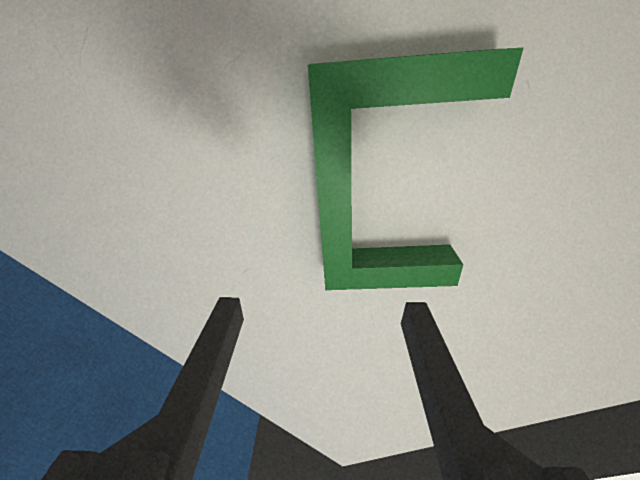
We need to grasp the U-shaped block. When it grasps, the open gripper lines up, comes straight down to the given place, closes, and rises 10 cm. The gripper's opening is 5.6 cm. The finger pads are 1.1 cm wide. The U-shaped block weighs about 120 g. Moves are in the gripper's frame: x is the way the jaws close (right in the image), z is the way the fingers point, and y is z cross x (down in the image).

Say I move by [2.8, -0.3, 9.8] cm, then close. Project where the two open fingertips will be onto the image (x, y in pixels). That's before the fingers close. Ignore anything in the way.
[324, 190] and [413, 192]

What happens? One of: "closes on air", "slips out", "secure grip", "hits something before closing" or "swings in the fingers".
hits something before closing
